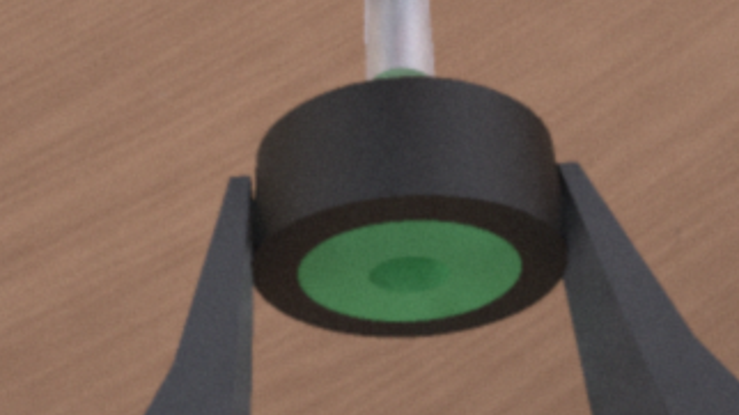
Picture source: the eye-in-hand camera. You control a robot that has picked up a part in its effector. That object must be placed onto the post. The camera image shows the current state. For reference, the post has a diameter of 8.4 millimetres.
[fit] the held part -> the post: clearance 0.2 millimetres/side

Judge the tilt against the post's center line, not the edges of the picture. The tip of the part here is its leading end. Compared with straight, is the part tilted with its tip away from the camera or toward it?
It's tilted with its tip toward the camera.
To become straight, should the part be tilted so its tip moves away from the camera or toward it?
It should be tilted so its tip moves away from the camera.
